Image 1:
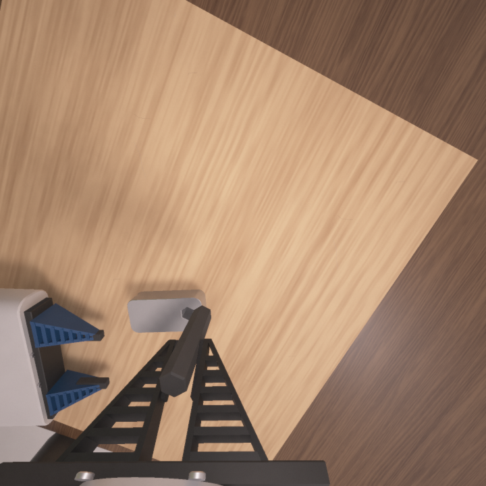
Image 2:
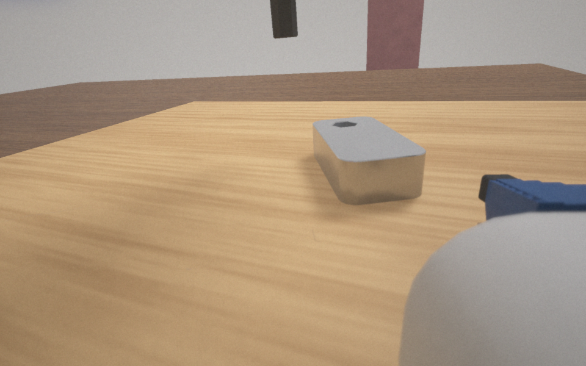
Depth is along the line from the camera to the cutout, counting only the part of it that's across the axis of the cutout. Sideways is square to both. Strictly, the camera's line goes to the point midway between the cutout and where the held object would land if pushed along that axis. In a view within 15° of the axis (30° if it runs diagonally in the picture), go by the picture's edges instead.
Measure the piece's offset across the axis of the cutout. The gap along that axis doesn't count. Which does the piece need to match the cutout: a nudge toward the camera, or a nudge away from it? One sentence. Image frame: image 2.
It needs a nudge toward the camera.
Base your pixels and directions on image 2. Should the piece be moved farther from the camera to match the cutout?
No
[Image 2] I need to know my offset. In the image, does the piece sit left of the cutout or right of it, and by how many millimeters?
Left of it, 29.0 mm
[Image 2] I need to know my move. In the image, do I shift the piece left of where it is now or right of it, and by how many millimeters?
Right of it, 29.0 mm
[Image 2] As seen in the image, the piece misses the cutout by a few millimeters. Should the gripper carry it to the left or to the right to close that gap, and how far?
To the right, 29.0 mm
